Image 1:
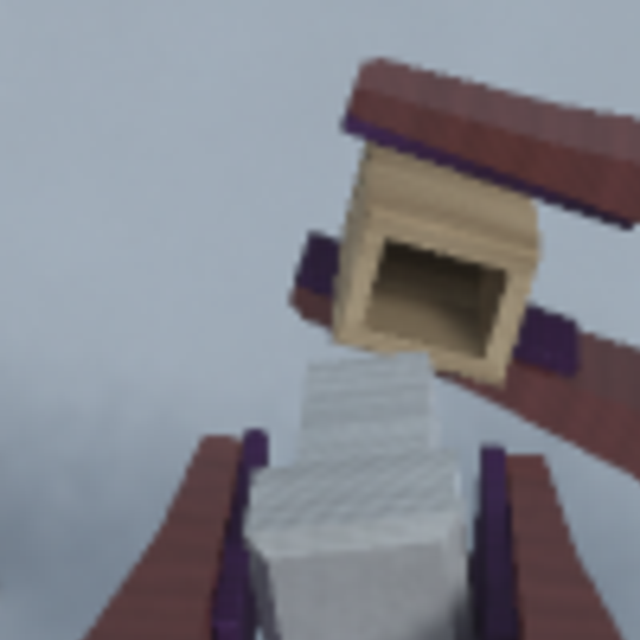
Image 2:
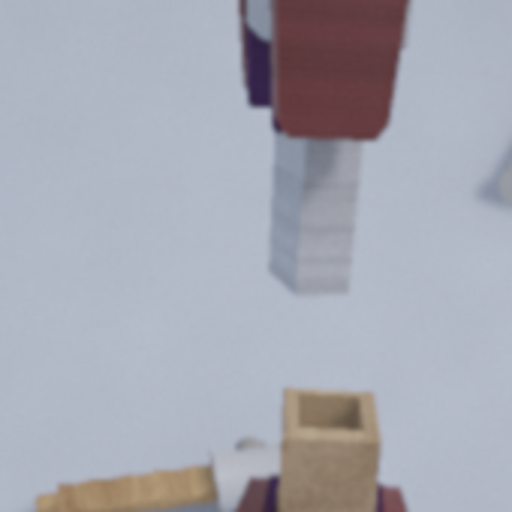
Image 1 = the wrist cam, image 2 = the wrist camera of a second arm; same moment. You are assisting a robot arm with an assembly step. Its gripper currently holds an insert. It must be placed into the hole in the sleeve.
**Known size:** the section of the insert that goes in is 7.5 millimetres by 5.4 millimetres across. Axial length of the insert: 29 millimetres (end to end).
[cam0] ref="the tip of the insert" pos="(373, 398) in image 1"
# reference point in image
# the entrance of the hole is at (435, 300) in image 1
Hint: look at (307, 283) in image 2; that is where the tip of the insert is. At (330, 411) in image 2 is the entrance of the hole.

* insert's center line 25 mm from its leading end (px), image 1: (367, 585)
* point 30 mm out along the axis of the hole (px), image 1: (437, 503)
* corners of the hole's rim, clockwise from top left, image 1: (384, 237), (510, 271), (484, 360), (360, 328)
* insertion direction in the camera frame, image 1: [-0.04, -0.53, 0.85]
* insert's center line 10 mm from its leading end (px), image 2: (315, 172)
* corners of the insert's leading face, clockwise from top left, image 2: (268, 271), (318, 270), (348, 294), (295, 296)
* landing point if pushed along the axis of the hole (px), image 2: (302, 397)
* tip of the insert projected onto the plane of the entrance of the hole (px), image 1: (377, 326)

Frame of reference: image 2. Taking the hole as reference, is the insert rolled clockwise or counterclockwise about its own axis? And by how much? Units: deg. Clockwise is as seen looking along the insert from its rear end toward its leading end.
counterclockwise, 21.7°

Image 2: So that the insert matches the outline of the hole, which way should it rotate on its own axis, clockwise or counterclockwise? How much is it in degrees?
clockwise, 21.7°

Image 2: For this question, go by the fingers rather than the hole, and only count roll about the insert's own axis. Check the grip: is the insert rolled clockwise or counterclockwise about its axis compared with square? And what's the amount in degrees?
counterclockwise, 10.2°

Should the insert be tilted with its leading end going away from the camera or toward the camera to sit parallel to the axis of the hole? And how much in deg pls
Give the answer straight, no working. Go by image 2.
toward, 0.2°

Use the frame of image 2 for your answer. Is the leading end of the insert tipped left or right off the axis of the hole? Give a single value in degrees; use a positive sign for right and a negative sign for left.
-1.4

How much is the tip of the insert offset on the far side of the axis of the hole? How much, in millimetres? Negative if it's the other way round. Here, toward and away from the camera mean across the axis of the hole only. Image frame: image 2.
3.1

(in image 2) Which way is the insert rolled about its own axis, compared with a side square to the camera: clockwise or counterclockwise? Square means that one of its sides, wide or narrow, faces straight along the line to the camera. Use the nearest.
counterclockwise
